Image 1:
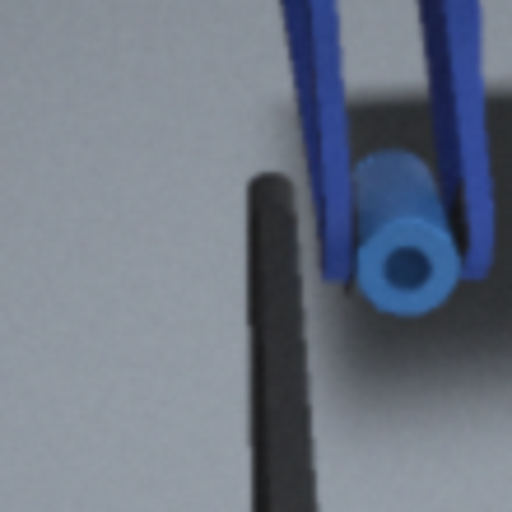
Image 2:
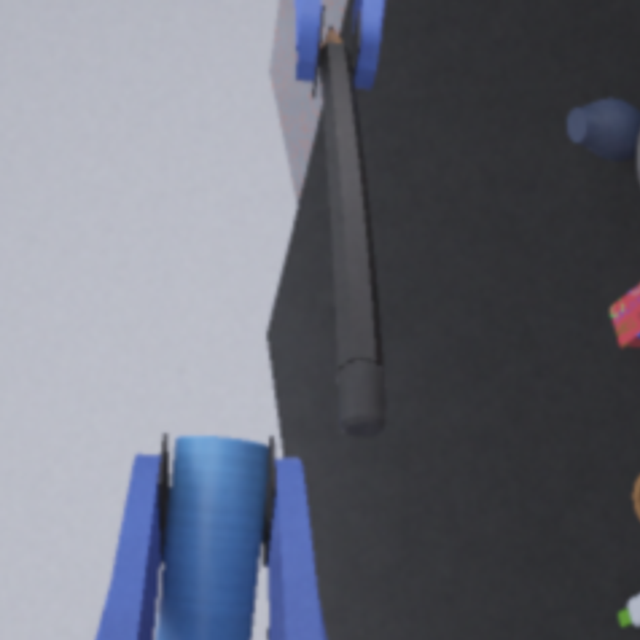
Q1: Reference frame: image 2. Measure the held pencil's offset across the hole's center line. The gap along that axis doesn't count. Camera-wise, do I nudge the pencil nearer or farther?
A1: farther
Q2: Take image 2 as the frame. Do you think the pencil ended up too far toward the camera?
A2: Yes
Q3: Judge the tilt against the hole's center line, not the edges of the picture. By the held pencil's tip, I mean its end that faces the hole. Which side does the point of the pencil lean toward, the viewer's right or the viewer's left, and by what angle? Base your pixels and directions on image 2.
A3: The viewer's right, 4.0°
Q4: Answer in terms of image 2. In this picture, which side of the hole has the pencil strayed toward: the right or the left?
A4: It has strayed toward the right.
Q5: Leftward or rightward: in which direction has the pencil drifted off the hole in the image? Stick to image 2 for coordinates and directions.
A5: Rightward
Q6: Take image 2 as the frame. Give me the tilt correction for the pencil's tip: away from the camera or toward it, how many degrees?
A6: Away from the camera, 15.3°
